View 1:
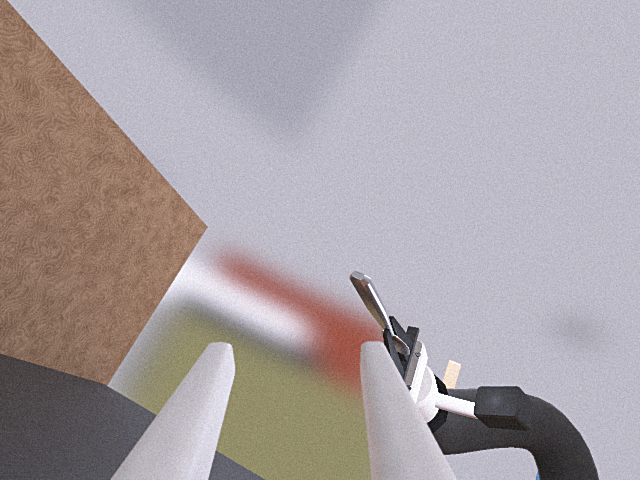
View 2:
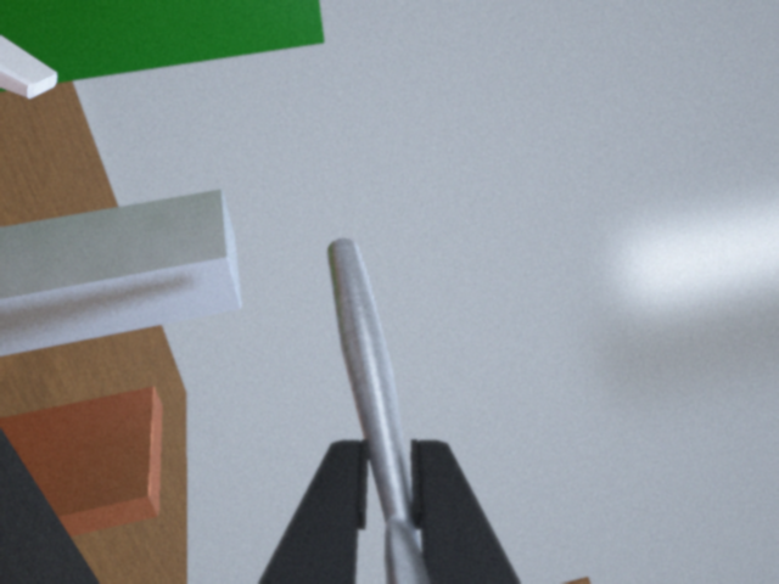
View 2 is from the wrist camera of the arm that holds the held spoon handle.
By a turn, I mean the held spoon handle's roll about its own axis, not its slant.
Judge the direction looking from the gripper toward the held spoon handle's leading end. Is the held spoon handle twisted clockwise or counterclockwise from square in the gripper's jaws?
Counterclockwise
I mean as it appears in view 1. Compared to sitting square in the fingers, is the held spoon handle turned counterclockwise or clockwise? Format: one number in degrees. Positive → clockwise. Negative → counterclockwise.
16
